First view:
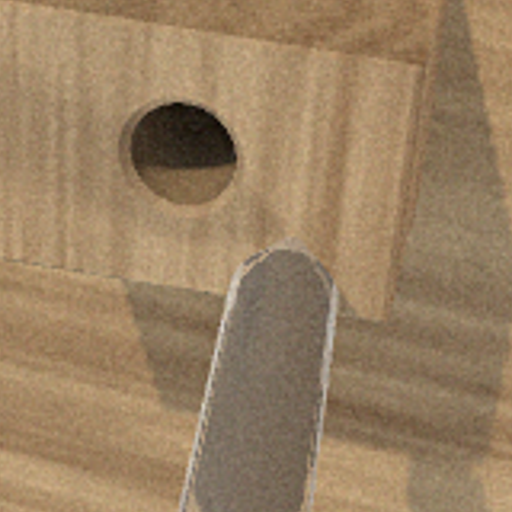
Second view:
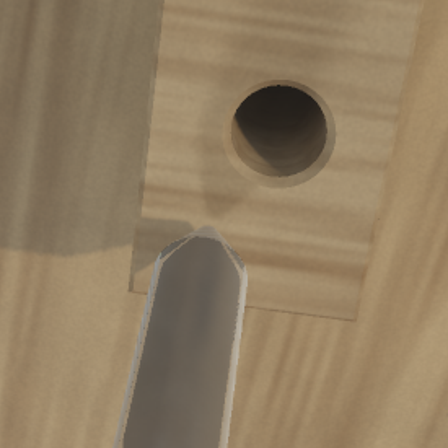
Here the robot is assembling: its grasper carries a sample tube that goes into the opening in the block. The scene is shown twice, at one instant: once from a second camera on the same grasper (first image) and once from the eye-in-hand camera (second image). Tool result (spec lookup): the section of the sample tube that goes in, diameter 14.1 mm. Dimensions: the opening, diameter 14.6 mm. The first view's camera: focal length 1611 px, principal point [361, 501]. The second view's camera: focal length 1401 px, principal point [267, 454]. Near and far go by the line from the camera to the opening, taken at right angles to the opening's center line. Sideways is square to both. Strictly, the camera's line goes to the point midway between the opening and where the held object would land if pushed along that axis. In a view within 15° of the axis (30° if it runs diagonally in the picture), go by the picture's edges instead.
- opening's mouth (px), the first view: [181, 158]
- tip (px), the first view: [292, 247]
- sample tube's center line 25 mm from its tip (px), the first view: [274, 349]
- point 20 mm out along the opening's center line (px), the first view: [145, 223]
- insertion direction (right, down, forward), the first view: [0.13, -0.57, 0.81]
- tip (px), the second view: [207, 235]
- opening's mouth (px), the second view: [279, 135]
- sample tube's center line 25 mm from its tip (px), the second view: [192, 324]
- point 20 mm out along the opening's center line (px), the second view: [281, 189]
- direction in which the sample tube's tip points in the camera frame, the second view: [0.06, -0.62, 0.78]
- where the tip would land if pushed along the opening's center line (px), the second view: [208, 226]
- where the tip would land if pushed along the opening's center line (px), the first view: [296, 237]
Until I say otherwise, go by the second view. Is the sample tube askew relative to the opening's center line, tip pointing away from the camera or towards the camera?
towards
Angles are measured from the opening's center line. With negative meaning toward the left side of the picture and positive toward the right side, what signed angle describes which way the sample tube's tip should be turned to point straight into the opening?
-3.4°
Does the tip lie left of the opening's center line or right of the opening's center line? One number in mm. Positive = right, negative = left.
-11
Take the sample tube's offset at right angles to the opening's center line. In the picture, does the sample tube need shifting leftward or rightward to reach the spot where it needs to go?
It needs shifting rightward.
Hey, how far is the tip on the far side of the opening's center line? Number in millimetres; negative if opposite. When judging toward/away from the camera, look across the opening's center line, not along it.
15
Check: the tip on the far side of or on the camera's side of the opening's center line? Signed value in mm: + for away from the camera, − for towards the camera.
15
